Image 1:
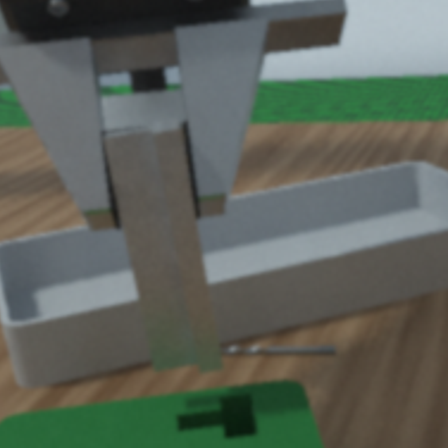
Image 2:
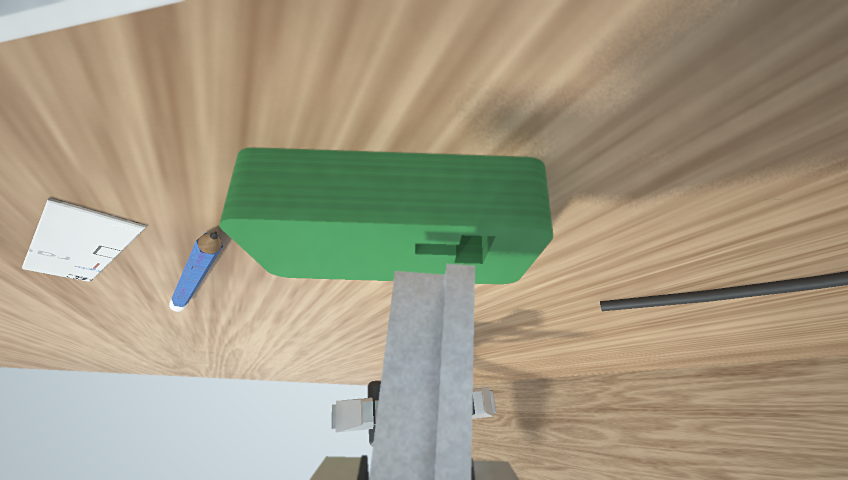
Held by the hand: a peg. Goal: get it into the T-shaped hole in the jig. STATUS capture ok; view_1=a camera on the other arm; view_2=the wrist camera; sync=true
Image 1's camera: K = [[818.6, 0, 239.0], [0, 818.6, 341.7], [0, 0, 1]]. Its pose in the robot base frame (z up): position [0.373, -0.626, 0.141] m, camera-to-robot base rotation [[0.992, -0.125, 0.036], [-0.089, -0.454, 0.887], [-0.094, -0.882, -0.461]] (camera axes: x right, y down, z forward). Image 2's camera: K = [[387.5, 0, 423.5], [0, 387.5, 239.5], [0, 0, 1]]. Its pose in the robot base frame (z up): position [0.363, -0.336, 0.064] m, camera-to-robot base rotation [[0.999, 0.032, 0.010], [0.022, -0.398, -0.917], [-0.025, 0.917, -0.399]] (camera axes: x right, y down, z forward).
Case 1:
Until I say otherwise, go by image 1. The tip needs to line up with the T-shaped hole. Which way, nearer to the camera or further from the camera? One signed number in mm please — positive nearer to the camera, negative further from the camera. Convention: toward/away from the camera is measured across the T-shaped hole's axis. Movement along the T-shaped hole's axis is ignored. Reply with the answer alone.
11

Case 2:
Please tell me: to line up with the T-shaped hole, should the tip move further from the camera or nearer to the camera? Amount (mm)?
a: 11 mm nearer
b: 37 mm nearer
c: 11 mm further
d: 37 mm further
a

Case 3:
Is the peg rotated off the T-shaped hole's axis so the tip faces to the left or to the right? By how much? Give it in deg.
right, 3.1 degrees

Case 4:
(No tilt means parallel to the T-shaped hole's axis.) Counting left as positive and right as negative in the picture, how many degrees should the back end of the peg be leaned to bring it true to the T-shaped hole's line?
-3.1°

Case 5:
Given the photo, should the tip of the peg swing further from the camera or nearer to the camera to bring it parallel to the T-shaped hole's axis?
further

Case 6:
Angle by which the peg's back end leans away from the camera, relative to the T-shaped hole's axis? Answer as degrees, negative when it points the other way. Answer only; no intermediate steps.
4.5

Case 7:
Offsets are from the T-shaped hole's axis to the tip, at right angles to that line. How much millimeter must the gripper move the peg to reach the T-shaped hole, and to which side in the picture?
6 mm to the right
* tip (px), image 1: (187, 361)
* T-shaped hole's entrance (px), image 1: (215, 418)
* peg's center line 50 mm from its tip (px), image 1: (151, 183)
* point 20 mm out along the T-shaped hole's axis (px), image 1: (207, 353)
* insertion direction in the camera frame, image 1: [0.09, 0.88, 0.46]
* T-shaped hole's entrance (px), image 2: (452, 250)
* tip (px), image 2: (432, 278)
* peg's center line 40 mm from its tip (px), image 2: (419, 463)
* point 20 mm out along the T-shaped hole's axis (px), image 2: (452, 319)
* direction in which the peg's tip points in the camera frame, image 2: [0.08, -0.88, 0.47]
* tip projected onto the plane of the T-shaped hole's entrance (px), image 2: (433, 233)
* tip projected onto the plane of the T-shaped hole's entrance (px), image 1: (193, 399)

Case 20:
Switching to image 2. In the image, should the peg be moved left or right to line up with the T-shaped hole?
Right

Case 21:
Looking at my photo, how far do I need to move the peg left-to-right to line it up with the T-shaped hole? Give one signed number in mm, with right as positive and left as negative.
+5 mm

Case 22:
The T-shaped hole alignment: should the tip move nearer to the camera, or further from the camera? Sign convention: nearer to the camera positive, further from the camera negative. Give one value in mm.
-11

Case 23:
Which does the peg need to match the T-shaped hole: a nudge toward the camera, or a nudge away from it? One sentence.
It needs a nudge away from the camera.
